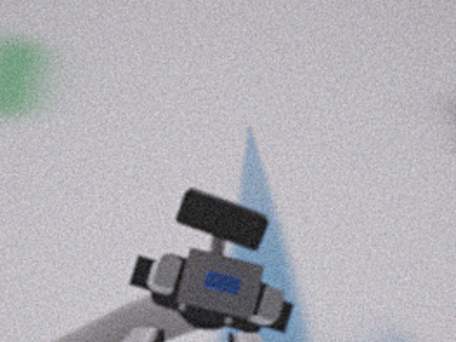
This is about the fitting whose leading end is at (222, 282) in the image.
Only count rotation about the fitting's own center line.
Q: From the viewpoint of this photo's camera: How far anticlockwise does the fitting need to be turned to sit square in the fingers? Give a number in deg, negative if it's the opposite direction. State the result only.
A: -4
